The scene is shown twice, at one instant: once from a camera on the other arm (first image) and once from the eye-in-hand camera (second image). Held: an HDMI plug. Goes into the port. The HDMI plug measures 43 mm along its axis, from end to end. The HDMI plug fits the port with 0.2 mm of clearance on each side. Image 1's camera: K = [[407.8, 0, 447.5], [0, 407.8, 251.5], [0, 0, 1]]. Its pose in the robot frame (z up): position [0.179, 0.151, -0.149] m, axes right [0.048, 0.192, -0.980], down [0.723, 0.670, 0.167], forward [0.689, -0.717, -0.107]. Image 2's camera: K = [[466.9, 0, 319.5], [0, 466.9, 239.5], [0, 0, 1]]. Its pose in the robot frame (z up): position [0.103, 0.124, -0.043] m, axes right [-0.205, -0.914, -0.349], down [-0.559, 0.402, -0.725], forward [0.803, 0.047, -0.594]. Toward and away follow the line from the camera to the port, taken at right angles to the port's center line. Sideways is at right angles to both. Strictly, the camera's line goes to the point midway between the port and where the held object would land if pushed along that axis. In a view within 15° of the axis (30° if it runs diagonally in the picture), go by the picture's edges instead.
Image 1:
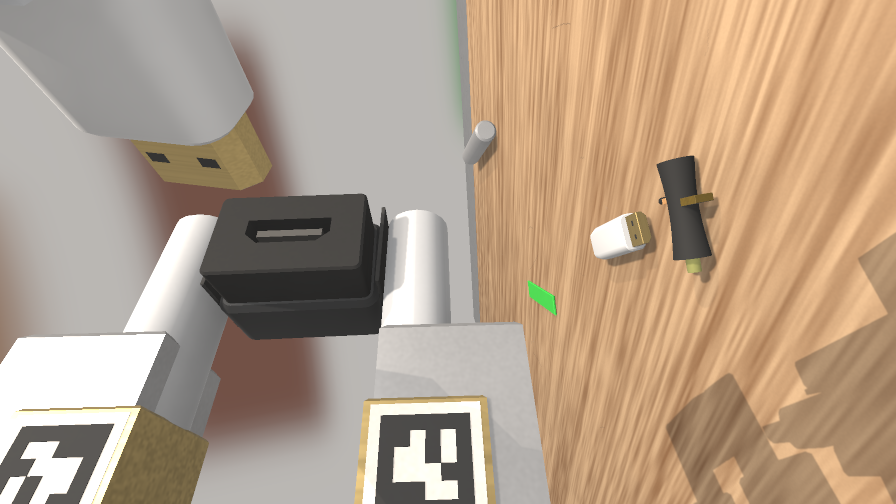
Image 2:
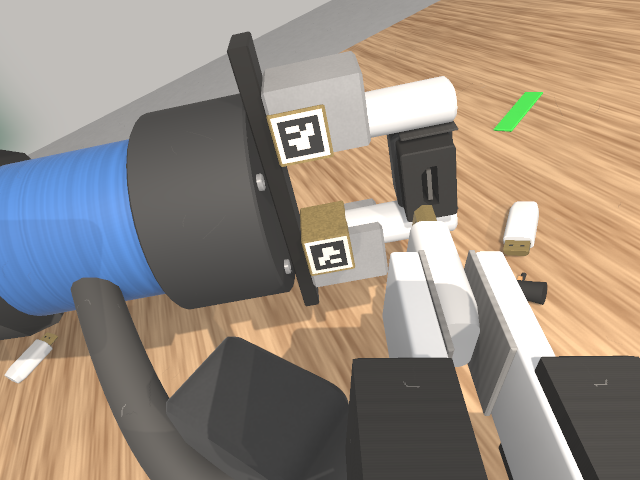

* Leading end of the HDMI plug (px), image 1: (212,173)
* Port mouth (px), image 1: (287,230)
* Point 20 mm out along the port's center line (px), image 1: (239,136)
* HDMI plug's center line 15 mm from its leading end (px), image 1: (132,56)
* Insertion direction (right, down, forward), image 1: [0.00, 0.57, 0.82]
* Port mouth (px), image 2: (430,186)
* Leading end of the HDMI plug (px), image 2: (419,225)
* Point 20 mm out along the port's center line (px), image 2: (444,225)
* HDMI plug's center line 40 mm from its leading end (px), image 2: (452,336)
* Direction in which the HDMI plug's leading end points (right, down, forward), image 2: [-0.01, -0.62, 0.78]
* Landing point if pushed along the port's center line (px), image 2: (408,186)
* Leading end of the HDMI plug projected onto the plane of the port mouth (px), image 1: (270,263)
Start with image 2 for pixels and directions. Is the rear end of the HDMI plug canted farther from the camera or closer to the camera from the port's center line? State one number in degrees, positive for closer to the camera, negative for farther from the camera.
1
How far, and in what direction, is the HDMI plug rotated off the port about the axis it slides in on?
12 degrees clockwise
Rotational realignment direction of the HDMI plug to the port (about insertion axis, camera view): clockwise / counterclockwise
counterclockwise
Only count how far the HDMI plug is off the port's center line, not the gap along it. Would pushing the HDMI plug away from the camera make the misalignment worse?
No
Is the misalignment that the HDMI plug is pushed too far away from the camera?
No
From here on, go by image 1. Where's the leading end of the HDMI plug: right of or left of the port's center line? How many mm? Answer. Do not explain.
Left, 5.1 mm
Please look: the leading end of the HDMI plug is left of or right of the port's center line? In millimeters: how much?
Left, 5.1 mm
